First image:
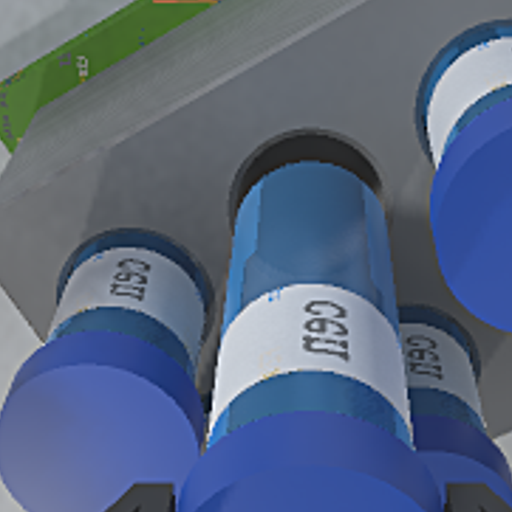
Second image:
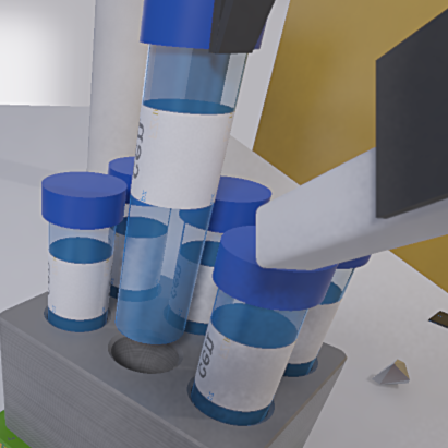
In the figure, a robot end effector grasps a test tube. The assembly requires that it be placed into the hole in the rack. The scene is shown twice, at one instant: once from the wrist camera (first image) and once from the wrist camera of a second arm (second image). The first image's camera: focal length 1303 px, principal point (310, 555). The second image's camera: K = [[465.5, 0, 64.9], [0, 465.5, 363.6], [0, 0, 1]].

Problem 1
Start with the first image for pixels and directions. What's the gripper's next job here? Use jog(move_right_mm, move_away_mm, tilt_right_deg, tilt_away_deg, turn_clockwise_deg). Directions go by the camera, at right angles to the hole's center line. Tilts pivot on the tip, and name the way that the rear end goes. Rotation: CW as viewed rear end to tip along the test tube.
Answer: jog(0.0, 0.0, 0, -1, 0)
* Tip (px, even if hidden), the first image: (311, 234)
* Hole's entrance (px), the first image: (310, 211)
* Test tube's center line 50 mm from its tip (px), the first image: (310, 357)
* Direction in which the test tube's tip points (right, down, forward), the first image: [0.00, -0.59, 0.81]
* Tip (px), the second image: (149, 326)
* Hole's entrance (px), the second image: (145, 350)
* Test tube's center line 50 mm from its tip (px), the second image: (170, 206)
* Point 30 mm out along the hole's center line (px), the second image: (155, 288)
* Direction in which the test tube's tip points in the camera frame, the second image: [-0.04, 0.79, 0.61]
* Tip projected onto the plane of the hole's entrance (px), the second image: (145, 350)
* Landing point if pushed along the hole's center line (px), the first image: (311, 211)
